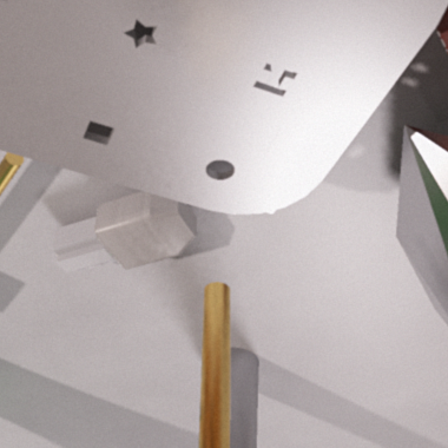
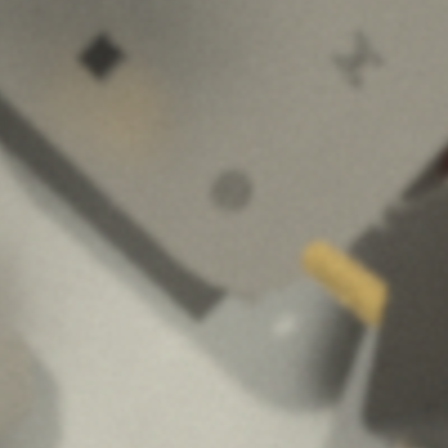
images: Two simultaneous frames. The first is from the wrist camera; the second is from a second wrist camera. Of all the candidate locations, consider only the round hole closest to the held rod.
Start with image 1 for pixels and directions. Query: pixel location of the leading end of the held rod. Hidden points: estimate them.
[217, 289]
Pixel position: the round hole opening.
[220, 170]
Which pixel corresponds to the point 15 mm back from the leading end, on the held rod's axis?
[215, 371]
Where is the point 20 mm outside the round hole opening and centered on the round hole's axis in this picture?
[219, 250]
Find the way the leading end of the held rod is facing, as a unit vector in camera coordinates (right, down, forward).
[0.01, -0.65, 0.76]
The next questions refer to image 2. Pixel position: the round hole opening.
[231, 190]
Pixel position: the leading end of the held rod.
[318, 259]
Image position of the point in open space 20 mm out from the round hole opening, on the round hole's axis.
[292, 236]
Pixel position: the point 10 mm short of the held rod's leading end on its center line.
[355, 287]
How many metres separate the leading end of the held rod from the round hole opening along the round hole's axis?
0.028 m
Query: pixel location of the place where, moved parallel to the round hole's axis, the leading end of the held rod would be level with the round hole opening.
[229, 192]
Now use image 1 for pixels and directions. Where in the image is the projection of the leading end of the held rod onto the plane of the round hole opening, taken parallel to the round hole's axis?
[219, 171]
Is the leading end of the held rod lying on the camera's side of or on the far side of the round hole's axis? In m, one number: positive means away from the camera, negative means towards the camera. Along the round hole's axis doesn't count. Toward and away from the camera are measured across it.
0.000
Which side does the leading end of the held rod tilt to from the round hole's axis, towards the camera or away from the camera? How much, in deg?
0 degrees
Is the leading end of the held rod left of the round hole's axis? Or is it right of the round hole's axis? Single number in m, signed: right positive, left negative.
0.000
